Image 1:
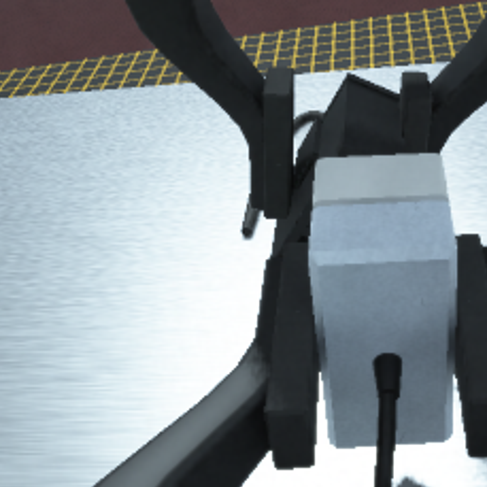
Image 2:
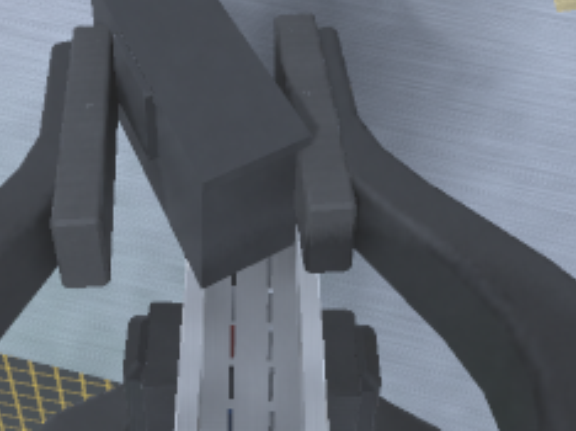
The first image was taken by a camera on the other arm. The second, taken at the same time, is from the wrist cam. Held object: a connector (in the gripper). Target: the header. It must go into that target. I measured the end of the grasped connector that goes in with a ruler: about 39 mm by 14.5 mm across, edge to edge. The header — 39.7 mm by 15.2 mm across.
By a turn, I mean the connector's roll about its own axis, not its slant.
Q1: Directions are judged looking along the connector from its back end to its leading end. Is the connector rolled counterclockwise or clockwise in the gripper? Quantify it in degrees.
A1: Counterclockwise, 23°
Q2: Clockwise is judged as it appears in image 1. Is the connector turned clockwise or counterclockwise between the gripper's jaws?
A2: Clockwise
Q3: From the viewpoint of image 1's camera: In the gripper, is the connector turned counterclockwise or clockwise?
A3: Clockwise
